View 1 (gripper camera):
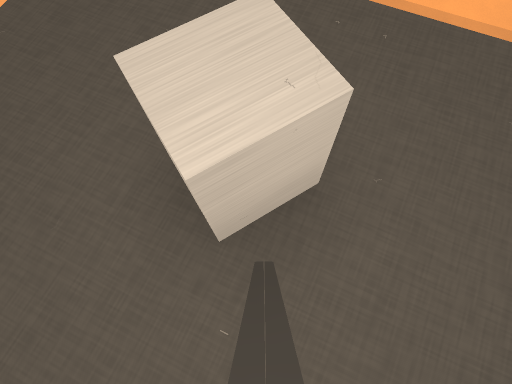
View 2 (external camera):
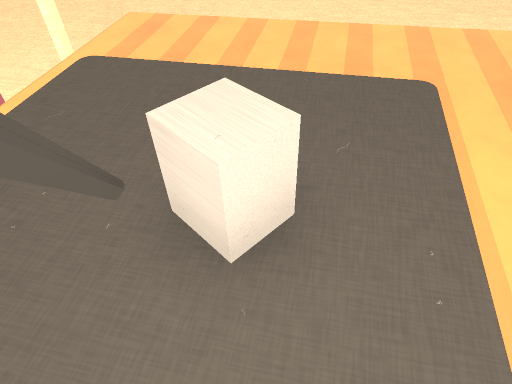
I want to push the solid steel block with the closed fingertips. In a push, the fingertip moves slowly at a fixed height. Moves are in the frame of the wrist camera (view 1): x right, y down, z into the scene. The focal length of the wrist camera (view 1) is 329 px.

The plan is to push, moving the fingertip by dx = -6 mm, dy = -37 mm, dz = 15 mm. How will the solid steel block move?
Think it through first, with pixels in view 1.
The push goes from (264, 269) to (244, 151).
In view 1, it goes mostly up.
The center of mass is at (237, 133). Projected to the push's height, it's at (236, 125).
The push's line passes through the center of mass.
Pushing up, through the center of mass, slides it with almost no turn.
Answer: It slides along with almost no turn.
